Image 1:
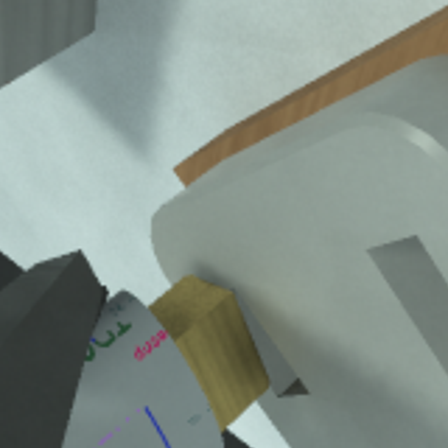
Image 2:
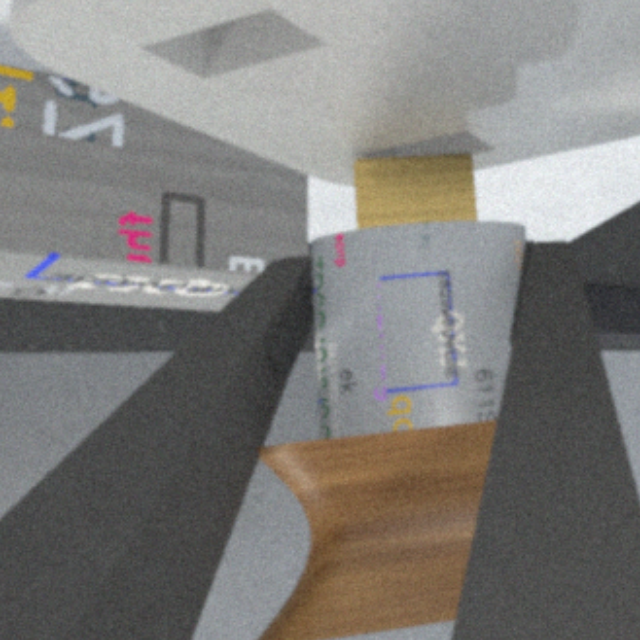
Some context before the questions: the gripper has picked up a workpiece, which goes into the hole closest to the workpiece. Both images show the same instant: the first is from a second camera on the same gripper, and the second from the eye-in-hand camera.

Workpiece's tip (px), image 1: (232, 329)
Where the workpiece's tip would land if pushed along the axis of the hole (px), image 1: (236, 325)

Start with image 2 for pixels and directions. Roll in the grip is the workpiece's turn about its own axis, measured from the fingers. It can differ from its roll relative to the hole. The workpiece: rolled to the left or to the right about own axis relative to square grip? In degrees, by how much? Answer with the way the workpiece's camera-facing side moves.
Right, 11°

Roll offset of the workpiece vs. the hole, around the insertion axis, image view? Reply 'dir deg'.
cw 29

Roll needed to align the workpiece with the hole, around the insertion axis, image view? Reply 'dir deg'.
ccw 29
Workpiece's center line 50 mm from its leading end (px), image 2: (437, 475)

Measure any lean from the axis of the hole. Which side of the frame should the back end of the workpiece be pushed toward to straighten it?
Left
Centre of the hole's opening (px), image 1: (256, 344)
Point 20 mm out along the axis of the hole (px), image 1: (157, 433)
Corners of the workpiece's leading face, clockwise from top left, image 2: (356, 159), (469, 152), (470, 169), (363, 176)
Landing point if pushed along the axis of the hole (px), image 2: (415, 159)
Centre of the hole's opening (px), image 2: (429, 151)

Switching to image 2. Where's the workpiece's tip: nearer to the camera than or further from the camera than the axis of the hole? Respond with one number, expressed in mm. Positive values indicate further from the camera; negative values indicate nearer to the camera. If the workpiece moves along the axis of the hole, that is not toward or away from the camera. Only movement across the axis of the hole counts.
3

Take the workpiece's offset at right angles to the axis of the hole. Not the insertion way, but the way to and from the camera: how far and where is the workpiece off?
3 mm too far from the camera
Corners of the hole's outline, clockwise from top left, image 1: (204, 296), (234, 287), (310, 394), (277, 397)
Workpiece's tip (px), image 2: (415, 164)
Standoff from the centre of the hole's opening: 1 mm
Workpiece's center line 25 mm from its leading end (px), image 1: (103, 444)
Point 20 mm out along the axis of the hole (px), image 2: (433, 272)

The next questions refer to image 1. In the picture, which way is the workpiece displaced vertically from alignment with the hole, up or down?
Up

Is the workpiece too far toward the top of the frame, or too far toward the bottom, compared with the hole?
Too far toward the top
